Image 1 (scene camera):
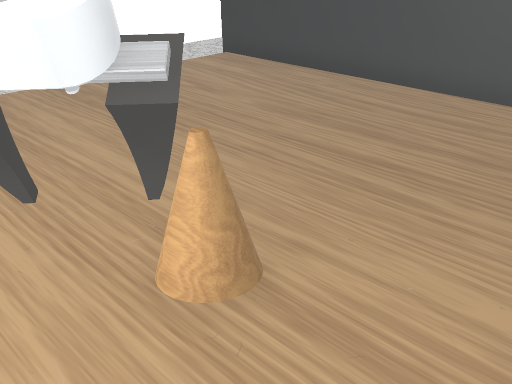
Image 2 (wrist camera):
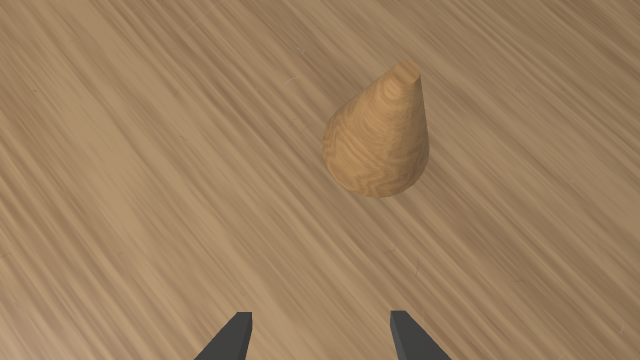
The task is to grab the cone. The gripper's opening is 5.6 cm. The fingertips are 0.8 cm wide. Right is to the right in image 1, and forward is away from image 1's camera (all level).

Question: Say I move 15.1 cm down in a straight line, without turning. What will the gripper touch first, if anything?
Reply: The table
